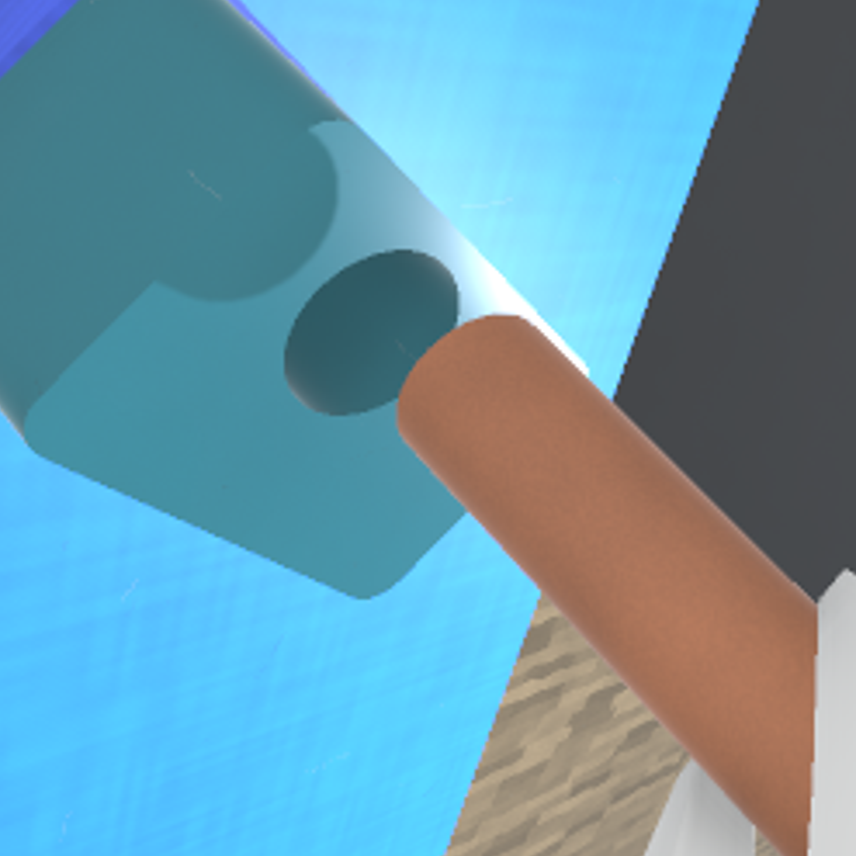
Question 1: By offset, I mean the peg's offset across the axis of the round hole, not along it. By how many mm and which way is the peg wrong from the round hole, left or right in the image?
5.3 mm right
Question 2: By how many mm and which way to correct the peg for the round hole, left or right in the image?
5.3 mm left
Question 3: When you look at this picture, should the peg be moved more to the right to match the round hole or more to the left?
left
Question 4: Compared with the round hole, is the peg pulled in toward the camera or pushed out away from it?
Pulled in
